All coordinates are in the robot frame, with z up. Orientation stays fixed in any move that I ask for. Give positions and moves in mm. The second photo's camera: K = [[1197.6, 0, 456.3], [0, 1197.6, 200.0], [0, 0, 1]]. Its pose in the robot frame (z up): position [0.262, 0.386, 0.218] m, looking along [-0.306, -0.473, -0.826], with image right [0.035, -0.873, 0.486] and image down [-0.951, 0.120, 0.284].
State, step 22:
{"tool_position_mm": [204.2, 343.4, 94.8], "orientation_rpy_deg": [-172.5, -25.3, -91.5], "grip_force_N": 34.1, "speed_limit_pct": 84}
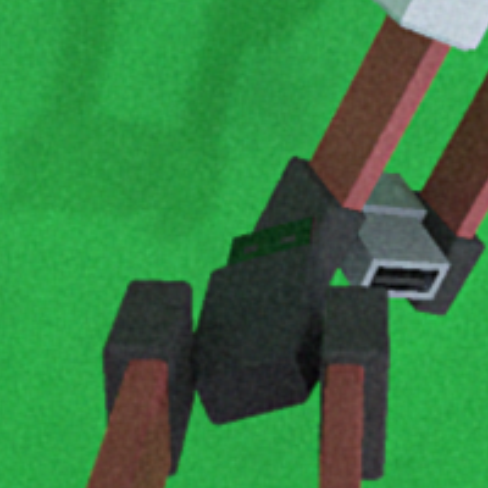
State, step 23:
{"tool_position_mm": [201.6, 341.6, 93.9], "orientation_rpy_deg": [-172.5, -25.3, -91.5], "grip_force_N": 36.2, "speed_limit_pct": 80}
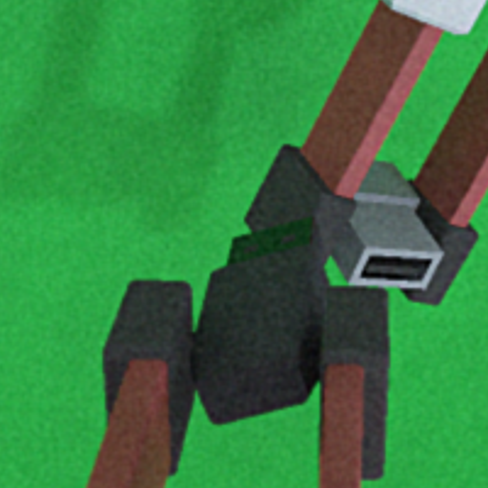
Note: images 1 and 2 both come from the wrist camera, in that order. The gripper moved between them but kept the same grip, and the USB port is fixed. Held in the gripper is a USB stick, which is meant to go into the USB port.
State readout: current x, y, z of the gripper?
[201.6, 341.6, 93.9]
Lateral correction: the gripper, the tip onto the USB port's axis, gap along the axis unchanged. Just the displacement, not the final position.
[-12.6, -23.1, -4.4]
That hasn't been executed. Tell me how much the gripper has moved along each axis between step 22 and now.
[-2.6, -1.8, -0.9]
